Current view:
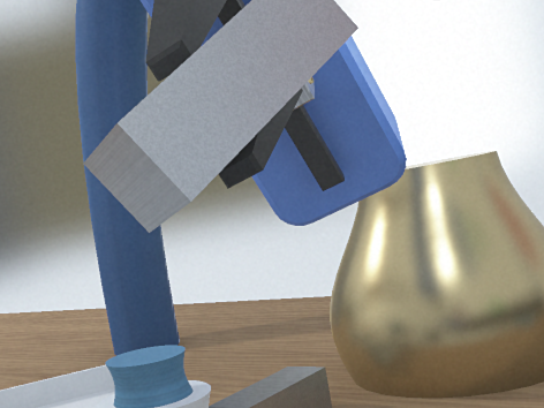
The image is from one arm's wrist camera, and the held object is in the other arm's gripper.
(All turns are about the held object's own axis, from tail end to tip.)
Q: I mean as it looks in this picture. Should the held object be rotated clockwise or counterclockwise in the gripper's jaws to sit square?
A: Clockwise
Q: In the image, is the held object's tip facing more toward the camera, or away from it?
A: Toward
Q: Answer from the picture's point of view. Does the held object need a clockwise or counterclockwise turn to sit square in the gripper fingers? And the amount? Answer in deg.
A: Clockwise, 16°
